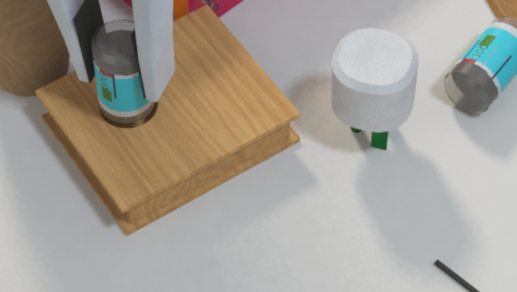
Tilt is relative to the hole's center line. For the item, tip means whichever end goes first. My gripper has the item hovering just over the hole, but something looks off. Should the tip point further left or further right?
Further right.

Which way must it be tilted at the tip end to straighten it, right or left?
right

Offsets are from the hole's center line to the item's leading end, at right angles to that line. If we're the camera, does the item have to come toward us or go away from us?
away from us

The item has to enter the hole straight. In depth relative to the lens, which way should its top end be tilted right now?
Away from the lens

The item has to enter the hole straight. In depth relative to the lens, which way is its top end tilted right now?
Toward the lens
